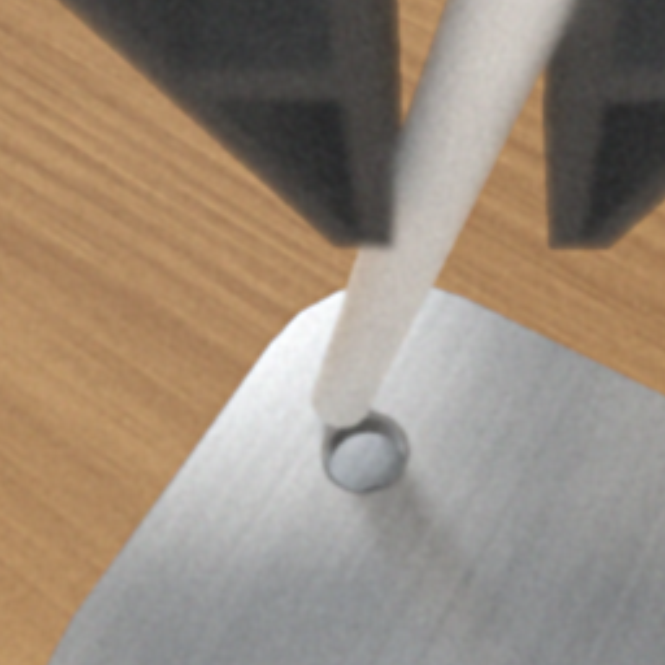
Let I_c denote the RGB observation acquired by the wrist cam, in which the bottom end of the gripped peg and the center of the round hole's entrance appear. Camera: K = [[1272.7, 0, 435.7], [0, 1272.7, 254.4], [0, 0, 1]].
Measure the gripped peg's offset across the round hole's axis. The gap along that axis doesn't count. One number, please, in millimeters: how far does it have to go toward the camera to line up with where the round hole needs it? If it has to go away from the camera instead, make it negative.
+4.8 mm

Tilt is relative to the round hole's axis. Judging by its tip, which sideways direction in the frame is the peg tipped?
Left

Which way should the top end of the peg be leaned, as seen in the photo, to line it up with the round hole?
Left

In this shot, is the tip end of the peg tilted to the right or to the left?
It's tilted to the left.

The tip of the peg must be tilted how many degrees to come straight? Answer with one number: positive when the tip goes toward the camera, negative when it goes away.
+10°

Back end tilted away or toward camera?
toward

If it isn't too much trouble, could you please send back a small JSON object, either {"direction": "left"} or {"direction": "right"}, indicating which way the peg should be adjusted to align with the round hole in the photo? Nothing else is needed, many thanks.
{"direction": "right"}
